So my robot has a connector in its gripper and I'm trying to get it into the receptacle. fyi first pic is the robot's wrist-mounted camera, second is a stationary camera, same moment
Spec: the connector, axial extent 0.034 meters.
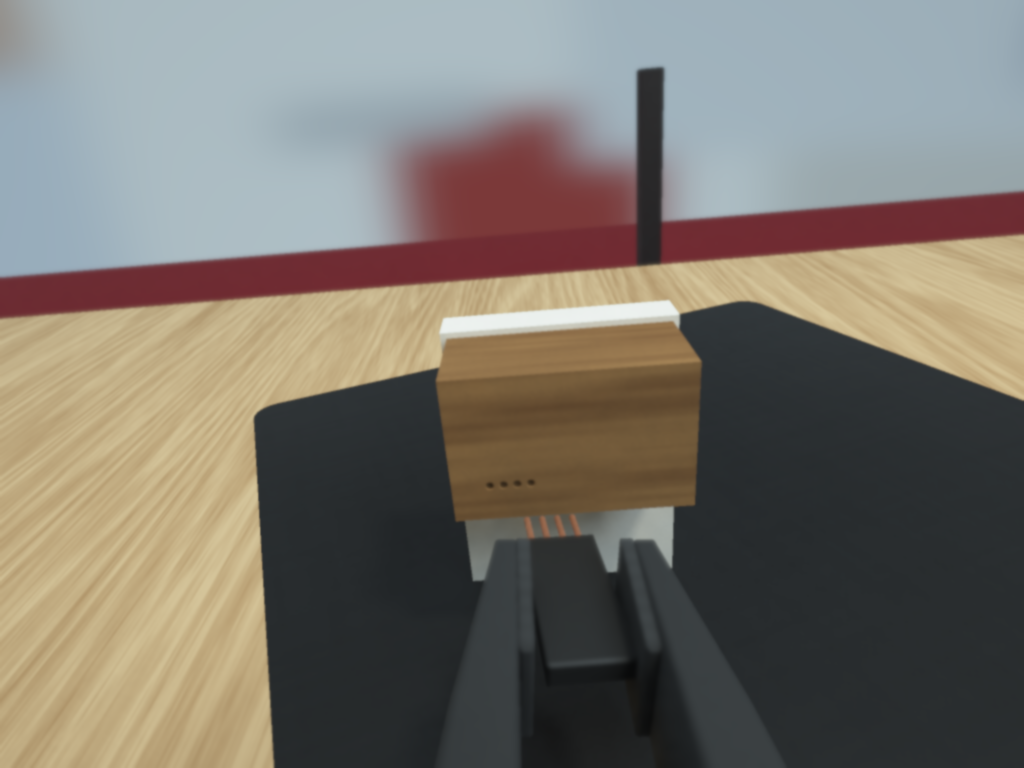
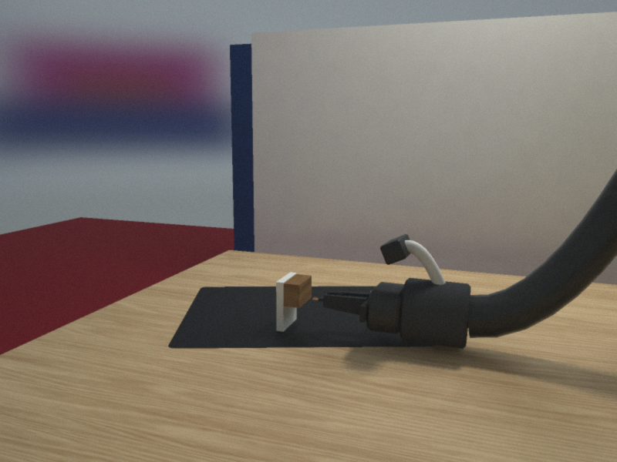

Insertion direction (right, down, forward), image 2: [-0.94, -0.07, 0.32]
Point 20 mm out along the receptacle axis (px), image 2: (317, 301)
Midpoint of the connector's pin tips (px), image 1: (549, 518)
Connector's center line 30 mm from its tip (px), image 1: (587, 650)

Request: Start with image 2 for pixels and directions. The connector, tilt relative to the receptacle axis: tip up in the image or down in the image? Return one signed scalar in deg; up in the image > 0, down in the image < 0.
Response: -5

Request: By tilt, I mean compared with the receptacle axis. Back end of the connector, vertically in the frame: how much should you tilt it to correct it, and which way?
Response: 5°, down

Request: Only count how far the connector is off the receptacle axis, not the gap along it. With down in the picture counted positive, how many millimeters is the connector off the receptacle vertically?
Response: -3 mm

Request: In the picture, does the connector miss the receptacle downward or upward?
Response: It misses upward in the picture.
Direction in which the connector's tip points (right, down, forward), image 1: [-0.10, -0.37, 0.92]
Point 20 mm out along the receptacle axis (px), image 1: (510, 556)

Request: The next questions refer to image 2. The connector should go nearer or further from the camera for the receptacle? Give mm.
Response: Nearer, 6 mm.

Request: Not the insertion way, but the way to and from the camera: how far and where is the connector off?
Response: 6 mm too far from the camera

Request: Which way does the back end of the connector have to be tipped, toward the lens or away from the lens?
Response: Toward the lens

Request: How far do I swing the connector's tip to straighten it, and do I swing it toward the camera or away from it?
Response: 5°, away from the camera
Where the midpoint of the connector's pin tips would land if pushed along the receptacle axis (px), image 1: (545, 480)
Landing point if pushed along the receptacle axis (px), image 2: (304, 297)
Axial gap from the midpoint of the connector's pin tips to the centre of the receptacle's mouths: 12 mm
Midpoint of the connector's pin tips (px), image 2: (313, 298)
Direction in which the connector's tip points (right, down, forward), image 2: [-0.97, 0.00, 0.24]
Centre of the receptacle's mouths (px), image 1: (510, 484)
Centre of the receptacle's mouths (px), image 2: (302, 299)

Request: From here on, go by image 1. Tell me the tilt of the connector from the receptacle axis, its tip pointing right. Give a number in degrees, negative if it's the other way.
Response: -6
